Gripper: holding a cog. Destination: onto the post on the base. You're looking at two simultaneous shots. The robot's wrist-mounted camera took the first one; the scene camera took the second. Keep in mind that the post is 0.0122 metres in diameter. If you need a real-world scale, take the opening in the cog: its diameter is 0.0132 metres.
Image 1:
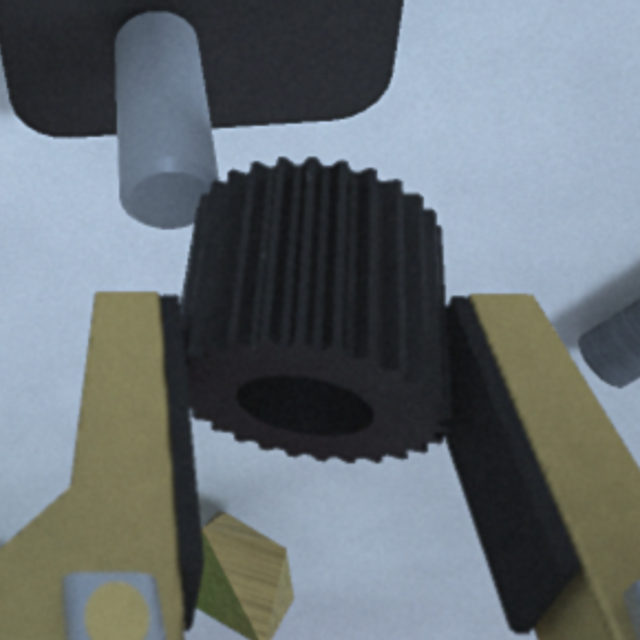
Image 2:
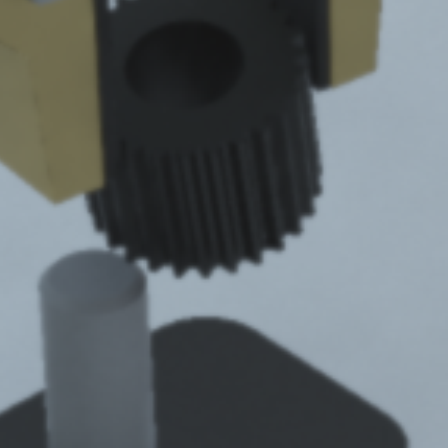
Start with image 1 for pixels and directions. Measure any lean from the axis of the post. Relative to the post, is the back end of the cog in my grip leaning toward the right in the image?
No
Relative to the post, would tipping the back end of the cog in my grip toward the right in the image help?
Yes
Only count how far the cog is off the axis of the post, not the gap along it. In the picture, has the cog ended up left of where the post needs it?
No
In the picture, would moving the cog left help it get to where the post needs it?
Yes
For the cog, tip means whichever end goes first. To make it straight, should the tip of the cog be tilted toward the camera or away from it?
The tip should be tilted 7° away from the camera.
